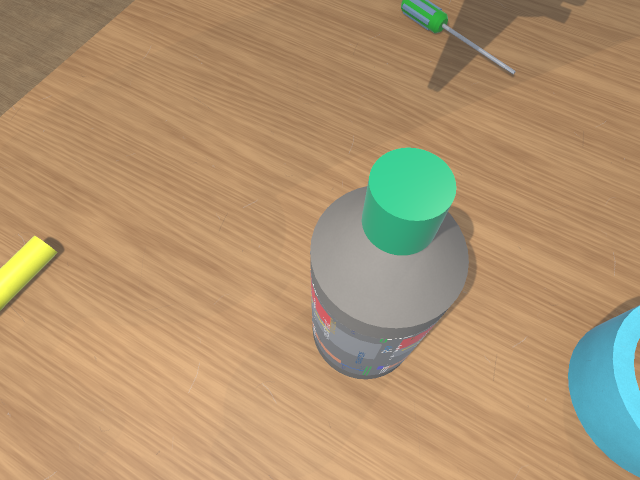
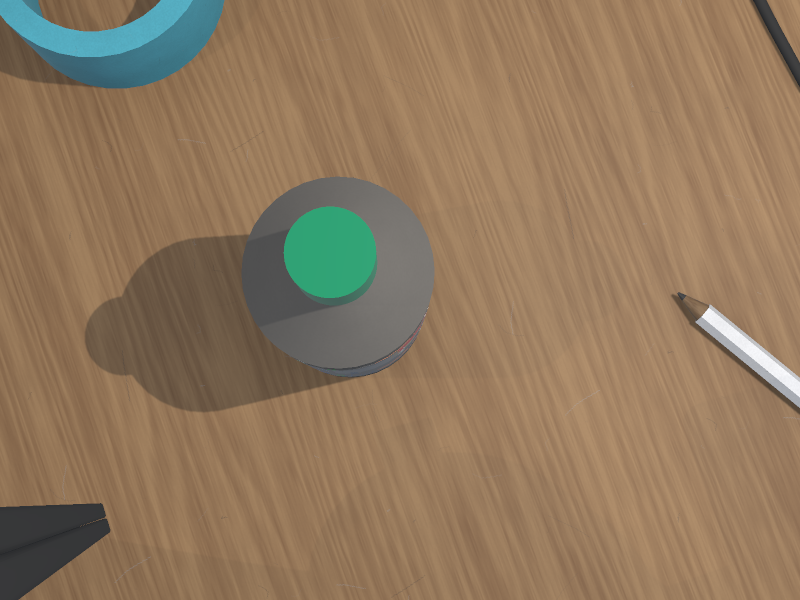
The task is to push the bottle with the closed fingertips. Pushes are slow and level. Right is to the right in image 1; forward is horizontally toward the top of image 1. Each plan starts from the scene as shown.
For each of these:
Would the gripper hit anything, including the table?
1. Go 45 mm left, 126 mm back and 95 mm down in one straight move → Yes.
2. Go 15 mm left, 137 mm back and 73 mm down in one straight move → Yes.
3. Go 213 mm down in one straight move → Yes.
